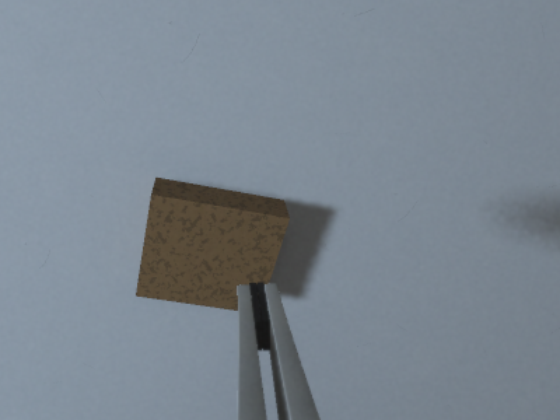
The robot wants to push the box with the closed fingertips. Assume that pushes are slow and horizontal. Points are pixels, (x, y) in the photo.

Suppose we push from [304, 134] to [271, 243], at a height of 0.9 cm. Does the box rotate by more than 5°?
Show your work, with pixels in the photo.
In the photo, it goes mostly down.
The center of mass is at [209, 248].
The push's line passes right of the center of mass.
Pushing down, right of the center of mass, turns it clockwise.
Answer: Yes
